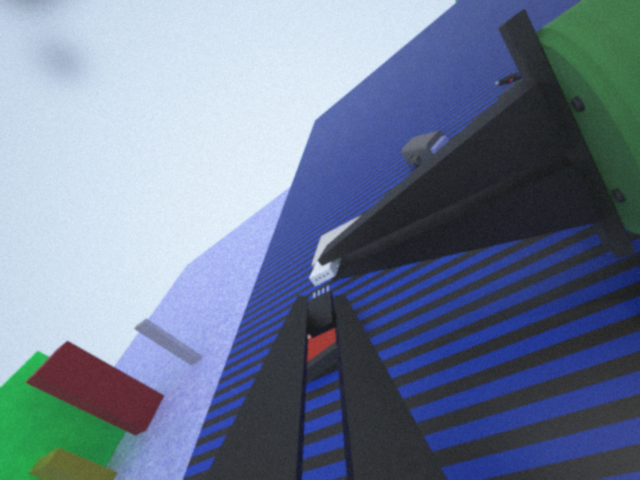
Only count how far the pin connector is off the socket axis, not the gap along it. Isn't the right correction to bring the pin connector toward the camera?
Yes
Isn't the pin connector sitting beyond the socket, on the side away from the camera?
Yes
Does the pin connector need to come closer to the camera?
Yes.
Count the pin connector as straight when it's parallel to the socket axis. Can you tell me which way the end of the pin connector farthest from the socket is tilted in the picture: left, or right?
Right
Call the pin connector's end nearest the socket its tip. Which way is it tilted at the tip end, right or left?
left
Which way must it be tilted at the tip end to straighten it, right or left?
right
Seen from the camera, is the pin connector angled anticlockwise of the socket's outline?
No
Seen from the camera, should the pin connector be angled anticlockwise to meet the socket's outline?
Yes
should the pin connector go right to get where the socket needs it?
no
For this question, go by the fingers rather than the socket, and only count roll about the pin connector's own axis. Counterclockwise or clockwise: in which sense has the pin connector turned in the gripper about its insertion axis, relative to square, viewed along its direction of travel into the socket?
Counterclockwise
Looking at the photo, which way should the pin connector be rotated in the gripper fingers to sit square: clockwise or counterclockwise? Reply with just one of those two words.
clockwise
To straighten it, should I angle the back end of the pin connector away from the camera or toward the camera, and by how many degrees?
Away from the camera, 9 degrees
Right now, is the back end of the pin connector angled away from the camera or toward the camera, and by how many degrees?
Toward the camera, 9 degrees
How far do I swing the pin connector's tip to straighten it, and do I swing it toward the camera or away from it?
9°, toward the camera
